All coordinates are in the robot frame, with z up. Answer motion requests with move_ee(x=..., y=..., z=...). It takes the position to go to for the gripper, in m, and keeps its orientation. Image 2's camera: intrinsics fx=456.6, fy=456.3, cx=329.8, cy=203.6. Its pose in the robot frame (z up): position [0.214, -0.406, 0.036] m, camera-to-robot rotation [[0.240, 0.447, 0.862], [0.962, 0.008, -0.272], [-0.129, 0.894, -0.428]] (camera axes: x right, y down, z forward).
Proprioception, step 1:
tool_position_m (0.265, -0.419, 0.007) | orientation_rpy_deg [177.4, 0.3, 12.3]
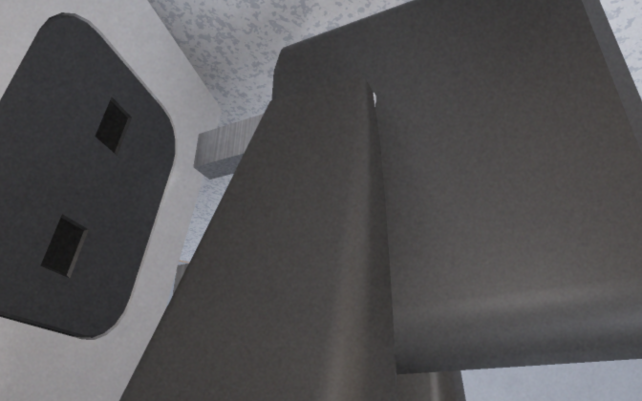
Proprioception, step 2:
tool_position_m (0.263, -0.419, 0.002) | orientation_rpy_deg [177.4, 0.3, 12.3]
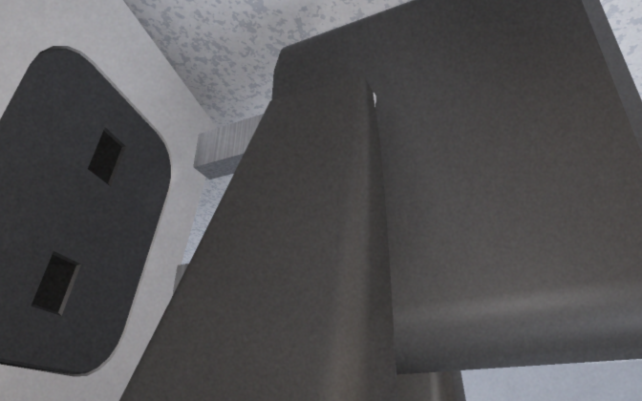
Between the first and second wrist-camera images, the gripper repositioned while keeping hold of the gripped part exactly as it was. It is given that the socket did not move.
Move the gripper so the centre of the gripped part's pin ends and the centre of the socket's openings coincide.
move_ee(x=0.263, y=-0.438, z=0.002)
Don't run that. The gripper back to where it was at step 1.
move_ee(x=0.265, y=-0.419, z=0.007)
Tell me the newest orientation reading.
[177.4, 0.3, 12.3]
